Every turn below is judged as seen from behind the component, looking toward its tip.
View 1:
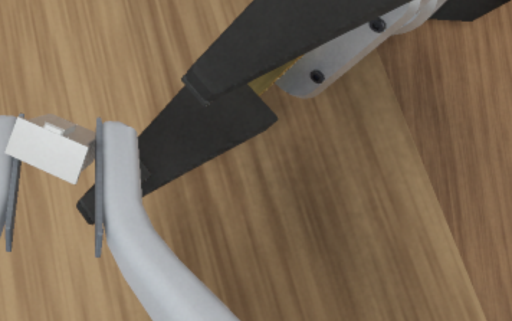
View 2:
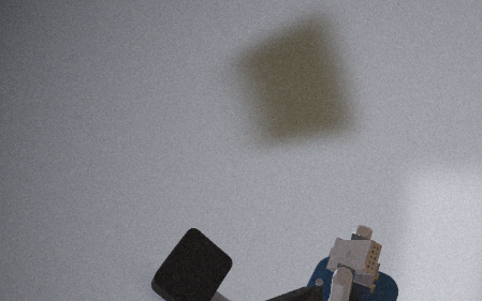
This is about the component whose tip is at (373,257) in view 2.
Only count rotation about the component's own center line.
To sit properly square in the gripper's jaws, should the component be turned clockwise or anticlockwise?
Anticlockwise
